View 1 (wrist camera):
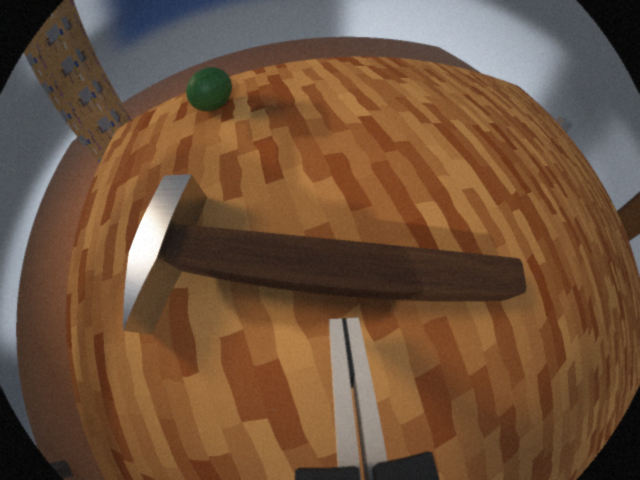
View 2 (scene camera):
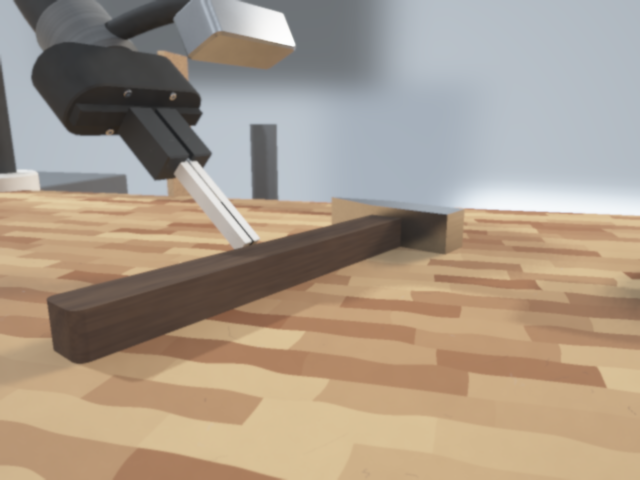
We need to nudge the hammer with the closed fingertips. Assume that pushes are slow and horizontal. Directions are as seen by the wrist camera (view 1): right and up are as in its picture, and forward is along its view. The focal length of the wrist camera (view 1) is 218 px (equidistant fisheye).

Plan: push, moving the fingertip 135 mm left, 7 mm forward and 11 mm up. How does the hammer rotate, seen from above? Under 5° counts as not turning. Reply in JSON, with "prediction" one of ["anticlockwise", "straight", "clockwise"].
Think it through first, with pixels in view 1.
The push goes from (343, 324) to (128, 282).
In view 1, it goes mostly left.
The center of mass is at (180, 242).
The push's line passes below the center of mass.
Pushing left, below the center of mass, turns it clockwise.
Answer: {"prediction": "clockwise"}
